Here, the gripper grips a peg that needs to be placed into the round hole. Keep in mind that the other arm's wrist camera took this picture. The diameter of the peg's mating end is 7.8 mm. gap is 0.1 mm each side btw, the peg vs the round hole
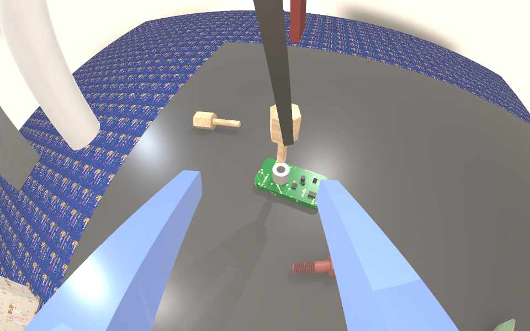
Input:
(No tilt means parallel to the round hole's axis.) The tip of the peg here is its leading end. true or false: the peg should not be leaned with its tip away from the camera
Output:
true
